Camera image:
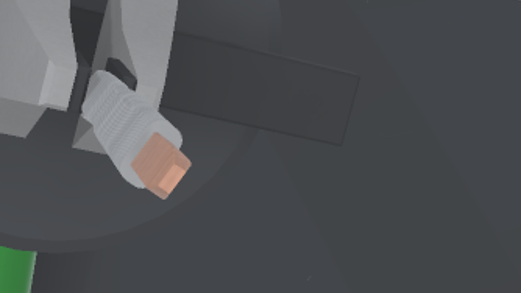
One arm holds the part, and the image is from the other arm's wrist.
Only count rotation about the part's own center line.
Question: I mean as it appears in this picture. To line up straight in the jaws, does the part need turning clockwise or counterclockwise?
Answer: Counterclockwise
